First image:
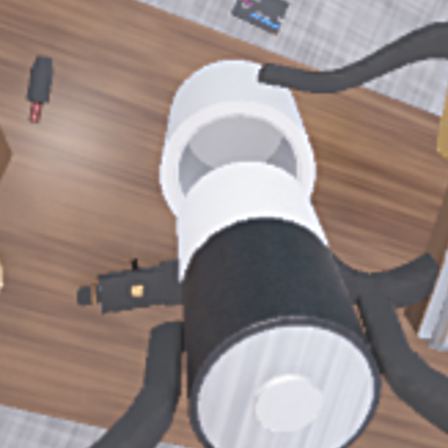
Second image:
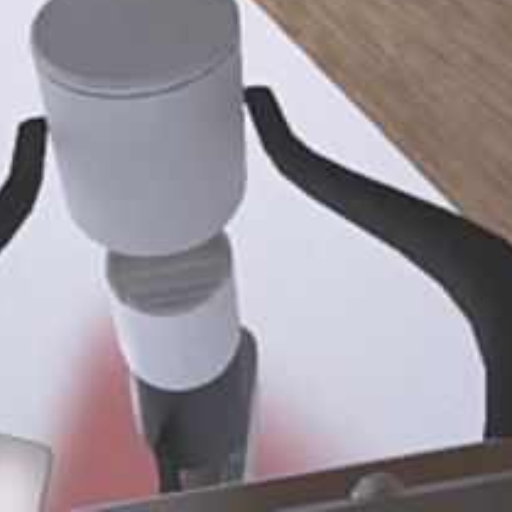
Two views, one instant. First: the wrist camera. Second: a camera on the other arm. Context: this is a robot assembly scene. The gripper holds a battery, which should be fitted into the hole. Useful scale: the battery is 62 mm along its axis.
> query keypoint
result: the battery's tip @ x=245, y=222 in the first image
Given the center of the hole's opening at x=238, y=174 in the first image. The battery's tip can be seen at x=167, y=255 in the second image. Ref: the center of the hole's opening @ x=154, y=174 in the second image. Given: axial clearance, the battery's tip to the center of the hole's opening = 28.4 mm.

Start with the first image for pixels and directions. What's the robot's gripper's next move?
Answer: Tilt the battery's tail end 4° left and 3° closer to the camera, pivoting on its leading end. Shift the battery 0.7 mm left and 0.8 mm closer to the camera. Then guide it straight in.
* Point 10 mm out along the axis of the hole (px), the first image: x=239, y=189
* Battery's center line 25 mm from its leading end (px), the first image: x=258, y=280
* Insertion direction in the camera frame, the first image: [-0.08, -0.32, 0.95]
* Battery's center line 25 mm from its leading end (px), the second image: x=178, y=322
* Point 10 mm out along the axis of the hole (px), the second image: x=158, y=203
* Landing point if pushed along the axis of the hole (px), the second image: x=157, y=176
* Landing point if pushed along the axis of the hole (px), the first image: x=241, y=176
